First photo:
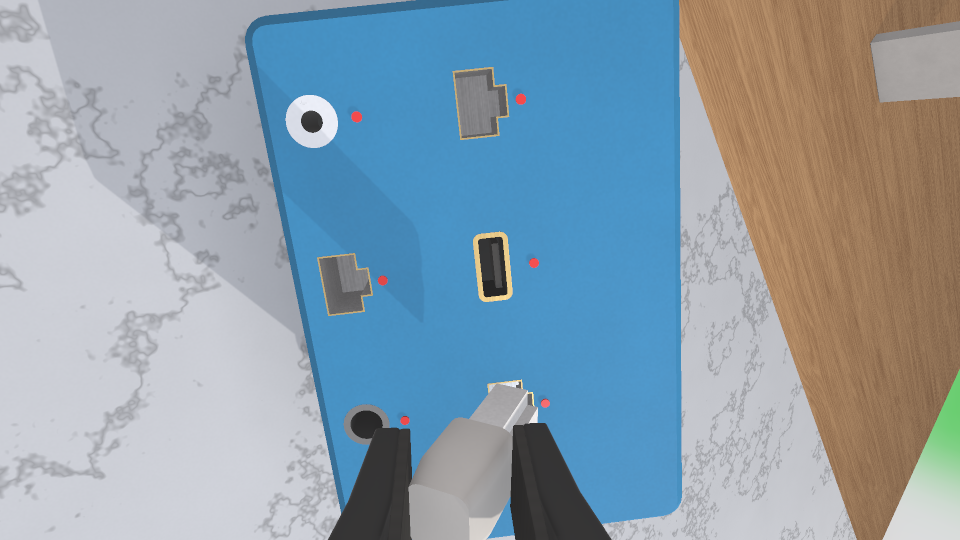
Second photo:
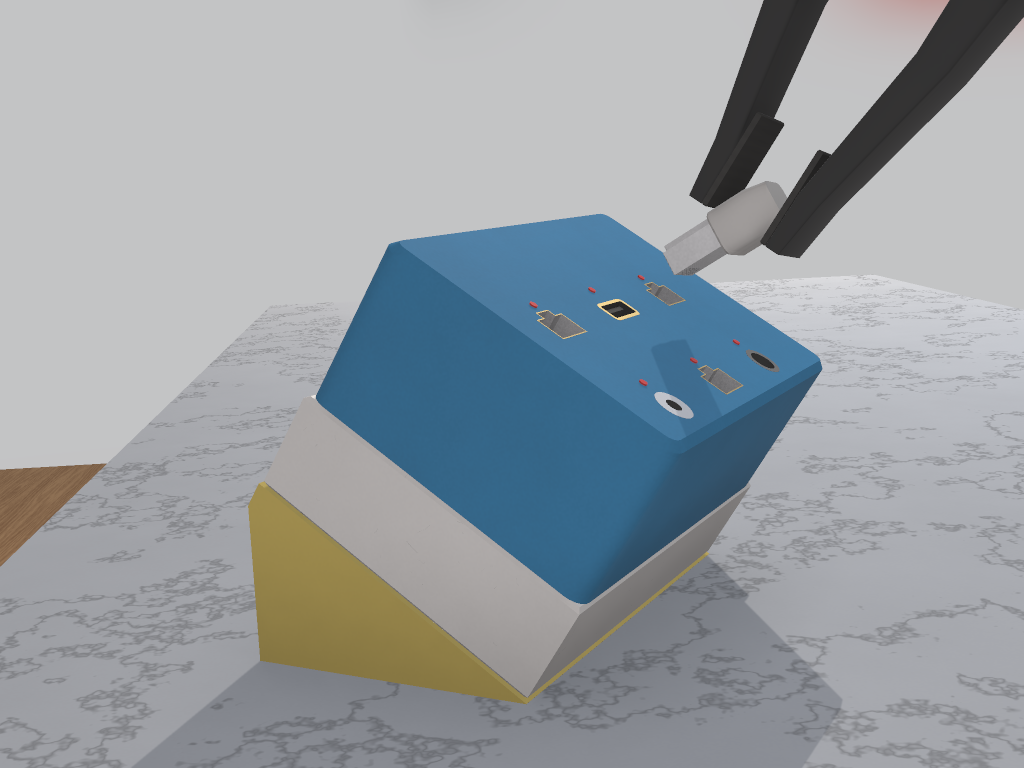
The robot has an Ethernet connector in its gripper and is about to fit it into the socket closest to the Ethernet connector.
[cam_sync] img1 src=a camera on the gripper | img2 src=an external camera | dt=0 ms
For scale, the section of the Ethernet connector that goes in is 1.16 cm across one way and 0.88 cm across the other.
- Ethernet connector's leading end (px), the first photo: (512, 411)
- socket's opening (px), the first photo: (507, 407)
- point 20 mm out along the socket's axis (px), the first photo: (518, 461)
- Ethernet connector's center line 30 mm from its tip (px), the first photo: (444, 512)
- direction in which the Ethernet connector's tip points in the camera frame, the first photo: [0.40, -0.30, 0.87]
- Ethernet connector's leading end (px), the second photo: (677, 264)
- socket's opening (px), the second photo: (666, 295)
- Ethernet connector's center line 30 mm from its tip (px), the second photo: (773, 204)
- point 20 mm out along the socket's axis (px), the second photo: (703, 231)
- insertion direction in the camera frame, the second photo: [-0.44, 0.81, 0.39]
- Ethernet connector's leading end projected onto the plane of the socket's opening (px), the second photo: (658, 296)
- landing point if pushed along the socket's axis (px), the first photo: (507, 388)
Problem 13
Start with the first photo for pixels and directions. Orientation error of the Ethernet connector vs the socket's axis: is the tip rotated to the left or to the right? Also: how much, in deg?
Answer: right, 27 degrees
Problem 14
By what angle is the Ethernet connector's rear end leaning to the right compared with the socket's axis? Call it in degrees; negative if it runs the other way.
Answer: -27
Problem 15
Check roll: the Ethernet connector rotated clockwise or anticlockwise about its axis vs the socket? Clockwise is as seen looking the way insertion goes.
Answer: clockwise
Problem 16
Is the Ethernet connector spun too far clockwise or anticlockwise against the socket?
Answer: clockwise
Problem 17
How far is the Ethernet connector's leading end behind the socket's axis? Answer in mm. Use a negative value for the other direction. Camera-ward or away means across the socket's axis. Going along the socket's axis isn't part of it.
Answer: -4.7
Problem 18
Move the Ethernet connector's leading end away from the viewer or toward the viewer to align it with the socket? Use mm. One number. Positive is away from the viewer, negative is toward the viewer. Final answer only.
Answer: 4.7
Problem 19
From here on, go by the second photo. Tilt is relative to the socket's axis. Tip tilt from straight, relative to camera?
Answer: 7° away from the camera.
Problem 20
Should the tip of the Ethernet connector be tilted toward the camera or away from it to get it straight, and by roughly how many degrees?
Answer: Toward the camera, 7°
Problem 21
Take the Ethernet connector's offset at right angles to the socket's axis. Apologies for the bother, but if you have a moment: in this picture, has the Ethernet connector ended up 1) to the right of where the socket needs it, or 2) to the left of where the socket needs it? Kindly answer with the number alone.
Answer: 2
